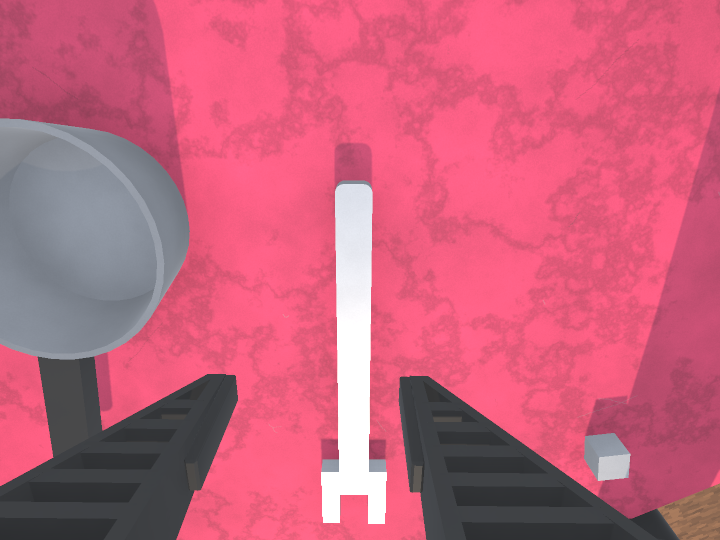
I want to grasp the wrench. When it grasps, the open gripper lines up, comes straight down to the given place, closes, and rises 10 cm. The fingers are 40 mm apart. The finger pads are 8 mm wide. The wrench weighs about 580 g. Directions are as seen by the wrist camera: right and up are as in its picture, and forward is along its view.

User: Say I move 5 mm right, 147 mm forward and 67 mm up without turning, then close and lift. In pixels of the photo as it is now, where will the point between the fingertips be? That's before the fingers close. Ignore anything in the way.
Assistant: (350, 204)

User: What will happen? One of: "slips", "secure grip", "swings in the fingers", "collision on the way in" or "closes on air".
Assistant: swings in the fingers
